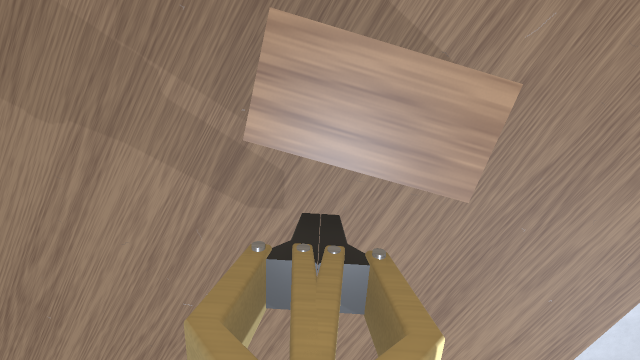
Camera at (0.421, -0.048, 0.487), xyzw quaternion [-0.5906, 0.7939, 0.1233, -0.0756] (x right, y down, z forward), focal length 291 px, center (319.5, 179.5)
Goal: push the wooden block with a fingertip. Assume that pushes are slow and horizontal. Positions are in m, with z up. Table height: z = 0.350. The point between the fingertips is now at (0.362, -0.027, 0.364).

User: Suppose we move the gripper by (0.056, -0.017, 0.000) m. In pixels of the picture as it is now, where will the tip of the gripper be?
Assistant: (319, 103)

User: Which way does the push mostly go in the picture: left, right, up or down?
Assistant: up

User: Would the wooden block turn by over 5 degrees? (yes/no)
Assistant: yes

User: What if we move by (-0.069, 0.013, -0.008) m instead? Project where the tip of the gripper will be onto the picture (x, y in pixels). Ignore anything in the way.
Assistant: (333, 339)
